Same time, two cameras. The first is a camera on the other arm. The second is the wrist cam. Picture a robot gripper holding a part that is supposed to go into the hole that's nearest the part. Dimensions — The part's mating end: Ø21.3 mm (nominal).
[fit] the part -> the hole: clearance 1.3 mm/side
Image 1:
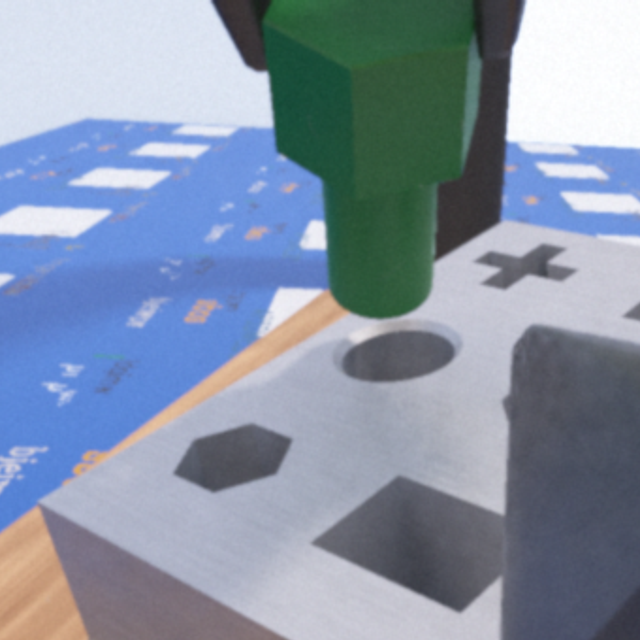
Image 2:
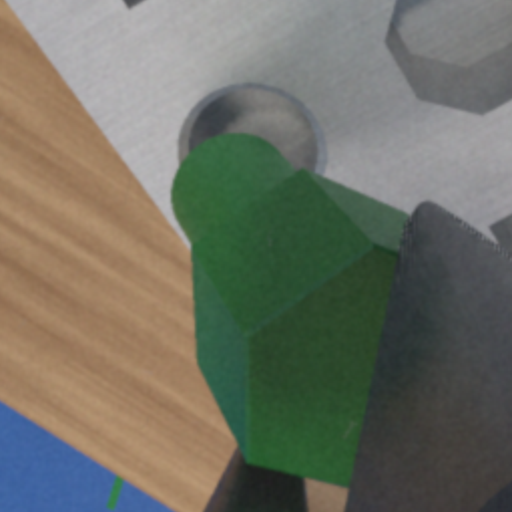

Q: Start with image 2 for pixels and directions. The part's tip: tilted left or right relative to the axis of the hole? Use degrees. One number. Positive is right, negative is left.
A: -21
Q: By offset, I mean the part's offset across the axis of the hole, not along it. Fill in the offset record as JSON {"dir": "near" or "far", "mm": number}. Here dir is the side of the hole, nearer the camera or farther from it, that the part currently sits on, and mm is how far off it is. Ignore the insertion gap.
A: {"dir": "far", "mm": 1.3}
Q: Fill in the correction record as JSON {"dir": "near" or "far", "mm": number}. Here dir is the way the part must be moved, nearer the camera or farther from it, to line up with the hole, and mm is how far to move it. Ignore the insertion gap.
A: {"dir": "near", "mm": 1.3}
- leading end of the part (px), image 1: (380, 281)
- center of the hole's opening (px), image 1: (397, 349)
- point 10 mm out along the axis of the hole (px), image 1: (390, 305)
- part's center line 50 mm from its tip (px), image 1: (377, 61)
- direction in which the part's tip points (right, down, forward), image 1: [-0.02, 0.59, 0.80]
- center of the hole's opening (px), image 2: (252, 154)
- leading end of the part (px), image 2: (231, 191)
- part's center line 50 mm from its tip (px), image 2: (337, 333)
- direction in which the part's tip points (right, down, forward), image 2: [-0.39, -0.42, 0.82]
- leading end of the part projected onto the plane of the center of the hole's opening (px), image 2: (239, 158)
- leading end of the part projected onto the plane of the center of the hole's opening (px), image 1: (389, 345)
